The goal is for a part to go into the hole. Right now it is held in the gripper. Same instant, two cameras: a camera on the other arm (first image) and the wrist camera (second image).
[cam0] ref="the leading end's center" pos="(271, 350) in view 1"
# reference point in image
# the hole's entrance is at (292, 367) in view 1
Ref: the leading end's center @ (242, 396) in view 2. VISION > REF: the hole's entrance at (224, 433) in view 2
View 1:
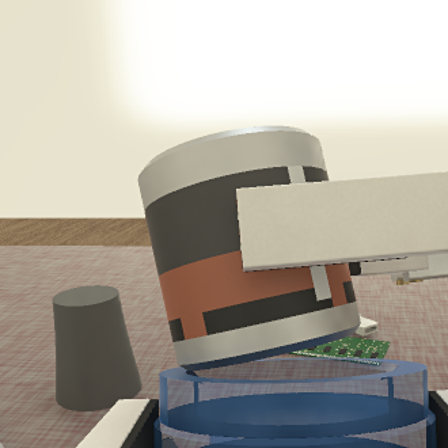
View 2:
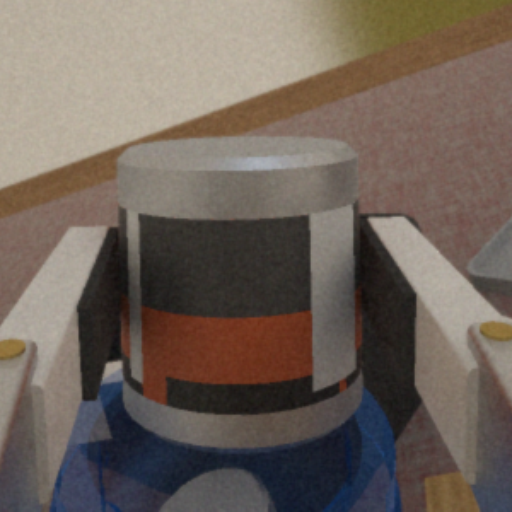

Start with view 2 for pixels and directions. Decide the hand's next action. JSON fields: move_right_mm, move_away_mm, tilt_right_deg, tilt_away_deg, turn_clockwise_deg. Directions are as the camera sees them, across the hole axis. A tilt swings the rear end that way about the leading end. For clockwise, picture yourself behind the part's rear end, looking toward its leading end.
{"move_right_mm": -3.8, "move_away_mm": -5.2, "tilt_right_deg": 0, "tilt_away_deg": -11, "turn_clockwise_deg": 0}
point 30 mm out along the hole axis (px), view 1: (289, 250)
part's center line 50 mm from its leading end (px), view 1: (230, 165)
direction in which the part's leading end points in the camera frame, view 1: [0.22, 0.98, -0.02]
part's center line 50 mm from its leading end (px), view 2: (237, 154)
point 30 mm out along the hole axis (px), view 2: (221, 295)
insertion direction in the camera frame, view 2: [0.02, 0.98, 0.21]
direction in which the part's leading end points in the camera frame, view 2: [0.02, 1.00, 0.02]
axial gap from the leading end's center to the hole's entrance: 4 mm
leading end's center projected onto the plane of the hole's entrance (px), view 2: (243, 415)
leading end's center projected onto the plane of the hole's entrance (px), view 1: (271, 367)
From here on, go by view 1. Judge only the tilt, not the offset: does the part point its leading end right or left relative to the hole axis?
right
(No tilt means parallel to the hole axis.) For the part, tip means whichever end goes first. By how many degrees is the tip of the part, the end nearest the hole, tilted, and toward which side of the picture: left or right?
10.9° to the right
